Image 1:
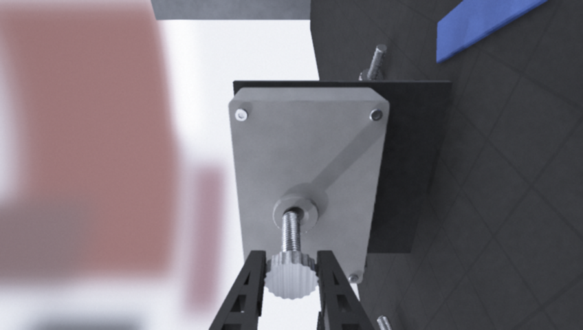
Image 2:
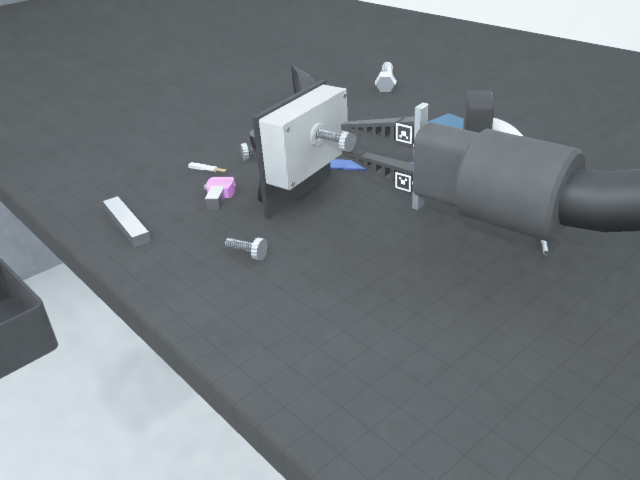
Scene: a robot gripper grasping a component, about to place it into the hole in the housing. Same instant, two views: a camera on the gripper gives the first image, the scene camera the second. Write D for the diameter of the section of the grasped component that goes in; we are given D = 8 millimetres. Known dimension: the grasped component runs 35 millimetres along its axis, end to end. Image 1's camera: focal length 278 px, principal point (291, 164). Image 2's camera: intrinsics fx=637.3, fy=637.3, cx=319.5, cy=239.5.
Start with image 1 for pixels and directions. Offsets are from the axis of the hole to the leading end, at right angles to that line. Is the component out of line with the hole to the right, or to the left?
left

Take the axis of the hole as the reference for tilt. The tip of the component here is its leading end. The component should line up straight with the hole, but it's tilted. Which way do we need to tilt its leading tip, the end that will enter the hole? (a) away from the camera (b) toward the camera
a

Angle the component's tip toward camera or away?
away

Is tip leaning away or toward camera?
toward
